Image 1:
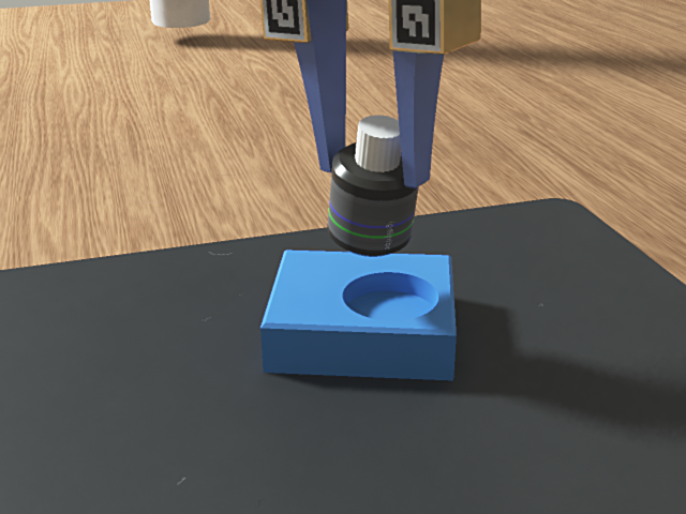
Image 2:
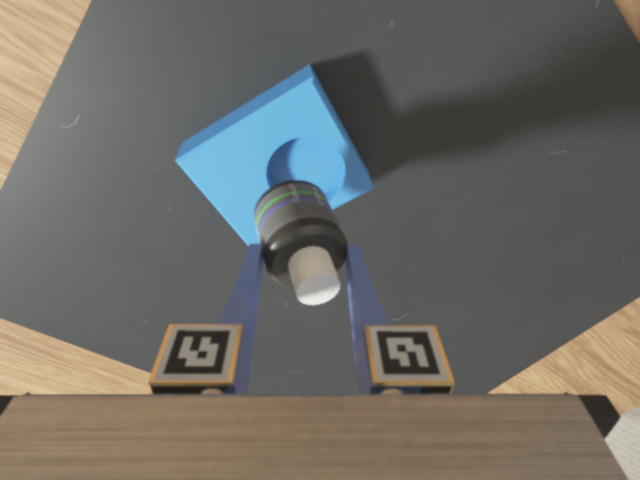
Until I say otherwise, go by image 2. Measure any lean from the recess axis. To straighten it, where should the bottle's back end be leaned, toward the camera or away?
It should be leaned toward the camera.
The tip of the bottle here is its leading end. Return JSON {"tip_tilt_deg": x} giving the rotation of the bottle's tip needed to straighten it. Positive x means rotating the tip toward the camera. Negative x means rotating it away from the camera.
{"tip_tilt_deg": -7}
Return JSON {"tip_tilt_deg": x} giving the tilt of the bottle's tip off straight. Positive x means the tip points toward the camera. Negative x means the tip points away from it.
{"tip_tilt_deg": 7}
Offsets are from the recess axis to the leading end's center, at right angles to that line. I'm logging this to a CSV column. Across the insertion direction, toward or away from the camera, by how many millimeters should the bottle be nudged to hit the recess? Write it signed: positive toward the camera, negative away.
1.9
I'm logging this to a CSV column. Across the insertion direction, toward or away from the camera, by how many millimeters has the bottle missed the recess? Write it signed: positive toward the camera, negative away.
-1.9
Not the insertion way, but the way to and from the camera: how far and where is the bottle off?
1.9 mm too far from the camera
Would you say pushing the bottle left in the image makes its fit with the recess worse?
Yes
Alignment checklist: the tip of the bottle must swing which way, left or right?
right
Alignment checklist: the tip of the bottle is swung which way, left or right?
left
